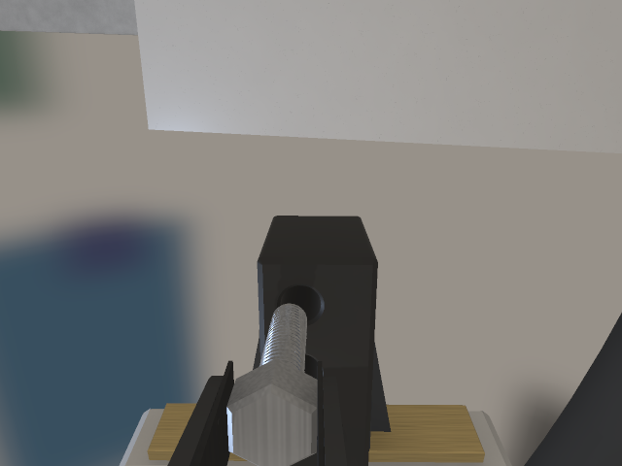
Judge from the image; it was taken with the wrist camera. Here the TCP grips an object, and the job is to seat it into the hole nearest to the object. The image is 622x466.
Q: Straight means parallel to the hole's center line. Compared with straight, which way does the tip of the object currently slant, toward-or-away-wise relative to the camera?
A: Away from the camera
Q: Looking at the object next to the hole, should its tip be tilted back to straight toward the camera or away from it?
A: Its tip should be tilted back toward the camera.
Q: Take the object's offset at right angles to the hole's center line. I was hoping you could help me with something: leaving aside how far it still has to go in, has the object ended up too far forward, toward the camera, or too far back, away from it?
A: back
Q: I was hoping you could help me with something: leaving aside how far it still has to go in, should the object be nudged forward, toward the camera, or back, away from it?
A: forward
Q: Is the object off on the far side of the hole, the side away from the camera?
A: Yes
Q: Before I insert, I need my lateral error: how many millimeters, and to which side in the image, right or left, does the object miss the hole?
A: 3 mm, left
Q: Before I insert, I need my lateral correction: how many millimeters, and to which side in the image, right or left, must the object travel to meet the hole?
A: 3 mm, right
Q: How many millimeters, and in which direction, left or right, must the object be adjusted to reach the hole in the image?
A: 3 mm, right
